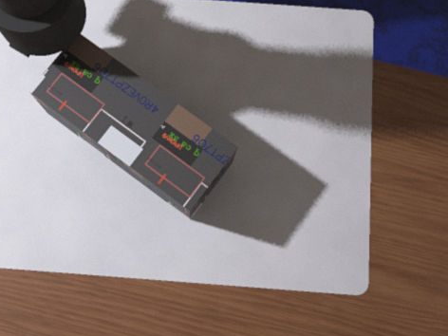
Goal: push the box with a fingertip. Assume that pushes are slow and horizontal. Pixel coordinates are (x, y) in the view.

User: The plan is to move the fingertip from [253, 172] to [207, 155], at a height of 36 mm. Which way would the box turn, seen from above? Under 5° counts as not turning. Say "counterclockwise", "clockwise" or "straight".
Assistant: straight

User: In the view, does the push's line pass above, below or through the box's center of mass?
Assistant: Through it

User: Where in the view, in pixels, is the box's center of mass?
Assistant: [135, 129]
